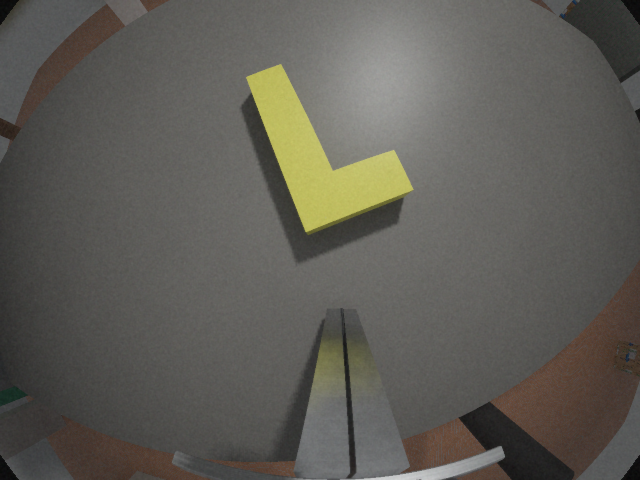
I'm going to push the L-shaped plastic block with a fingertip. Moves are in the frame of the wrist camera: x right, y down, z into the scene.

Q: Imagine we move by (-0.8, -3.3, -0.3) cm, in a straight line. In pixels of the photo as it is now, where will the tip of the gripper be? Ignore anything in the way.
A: (327, 254)

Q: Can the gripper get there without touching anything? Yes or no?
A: Yes

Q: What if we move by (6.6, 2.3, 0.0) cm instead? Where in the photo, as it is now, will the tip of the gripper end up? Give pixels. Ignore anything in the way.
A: (444, 341)
